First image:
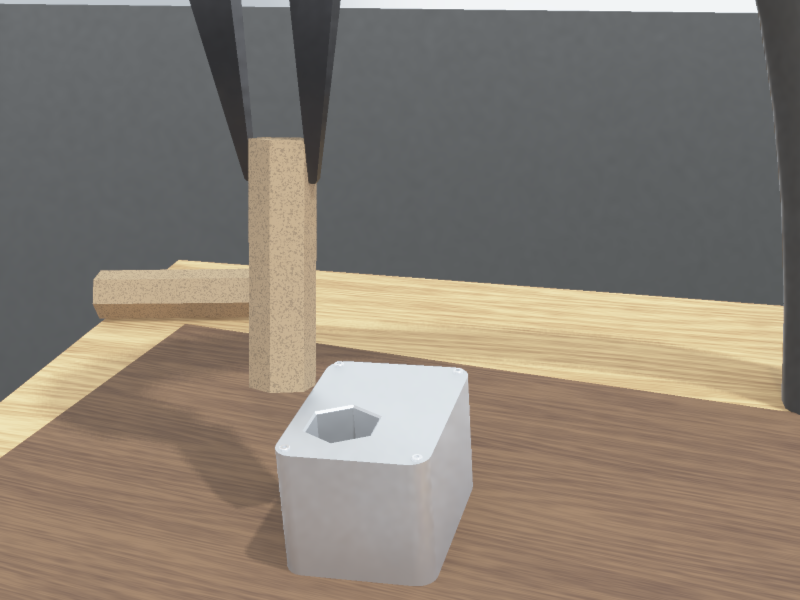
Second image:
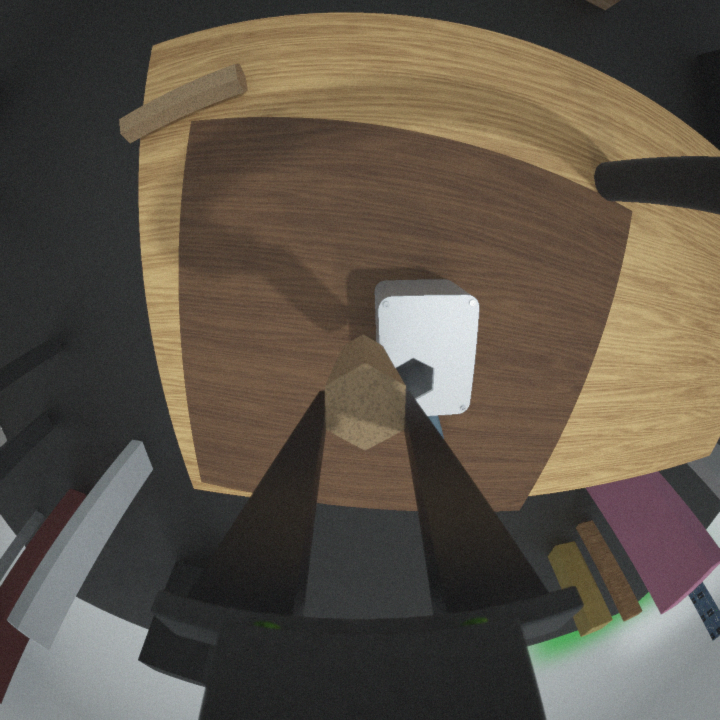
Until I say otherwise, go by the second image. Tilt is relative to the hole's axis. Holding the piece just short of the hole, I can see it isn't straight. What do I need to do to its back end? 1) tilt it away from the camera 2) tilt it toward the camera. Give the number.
1
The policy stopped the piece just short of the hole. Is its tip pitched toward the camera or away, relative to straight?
Its tip is pitched away from the camera.
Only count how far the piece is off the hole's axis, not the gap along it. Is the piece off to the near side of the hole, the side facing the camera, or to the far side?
near
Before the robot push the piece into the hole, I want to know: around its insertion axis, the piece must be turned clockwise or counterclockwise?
Counterclockwise
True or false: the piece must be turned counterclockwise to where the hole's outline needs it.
True
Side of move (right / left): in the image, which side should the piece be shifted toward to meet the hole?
Right
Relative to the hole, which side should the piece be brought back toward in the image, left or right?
Right
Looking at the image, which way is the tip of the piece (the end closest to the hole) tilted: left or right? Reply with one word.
left
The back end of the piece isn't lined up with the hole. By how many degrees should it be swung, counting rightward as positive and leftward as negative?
-3°
